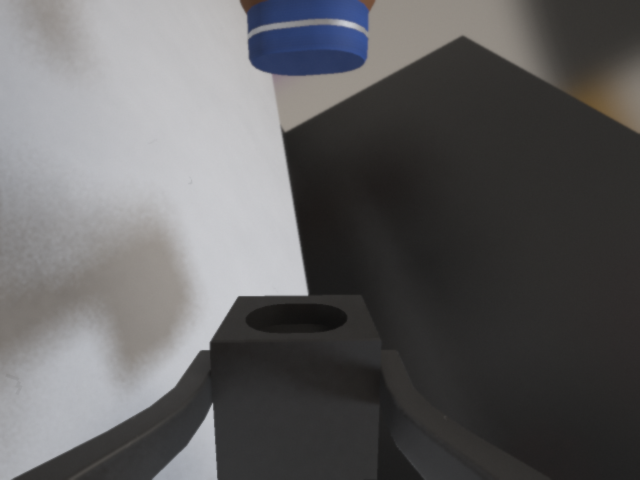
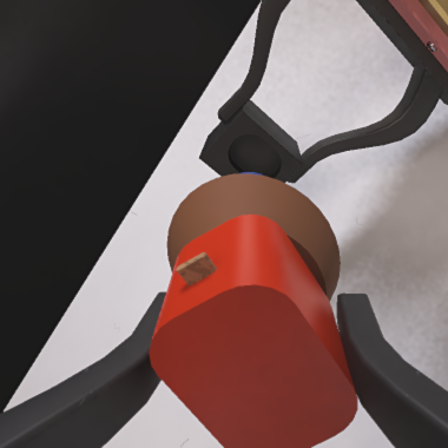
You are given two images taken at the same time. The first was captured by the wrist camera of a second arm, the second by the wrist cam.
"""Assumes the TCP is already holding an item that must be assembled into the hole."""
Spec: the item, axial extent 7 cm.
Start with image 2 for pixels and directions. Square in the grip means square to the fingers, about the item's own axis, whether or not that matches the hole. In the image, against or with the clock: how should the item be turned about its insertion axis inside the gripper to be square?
with the clock

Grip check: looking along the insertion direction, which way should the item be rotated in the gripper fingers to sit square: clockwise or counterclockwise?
Clockwise

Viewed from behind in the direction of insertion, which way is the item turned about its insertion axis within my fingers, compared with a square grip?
Anticlockwise

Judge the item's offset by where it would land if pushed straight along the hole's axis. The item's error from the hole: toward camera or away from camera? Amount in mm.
Toward camera, 5.5 mm.

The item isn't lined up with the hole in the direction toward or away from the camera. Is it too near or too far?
Too near

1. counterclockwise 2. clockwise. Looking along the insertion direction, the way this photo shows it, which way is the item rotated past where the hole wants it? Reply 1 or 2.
2

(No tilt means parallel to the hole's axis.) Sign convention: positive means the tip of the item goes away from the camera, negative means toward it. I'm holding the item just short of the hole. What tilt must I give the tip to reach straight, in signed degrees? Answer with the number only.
-2

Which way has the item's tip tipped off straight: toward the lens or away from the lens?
Away from the lens, by 2°.

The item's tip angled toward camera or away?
away
